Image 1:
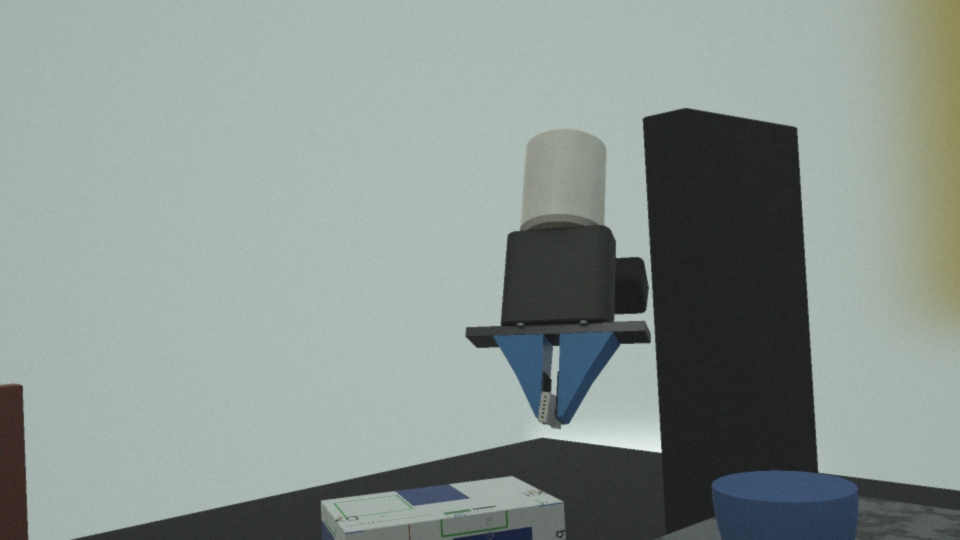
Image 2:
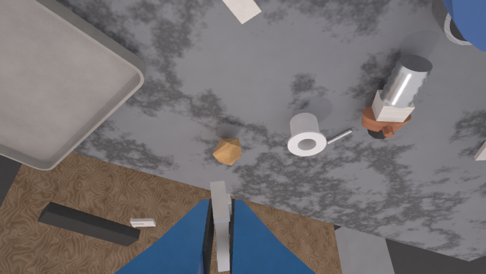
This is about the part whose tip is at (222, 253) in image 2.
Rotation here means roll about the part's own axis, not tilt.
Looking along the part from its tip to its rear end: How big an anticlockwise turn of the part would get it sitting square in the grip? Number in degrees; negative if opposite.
+8
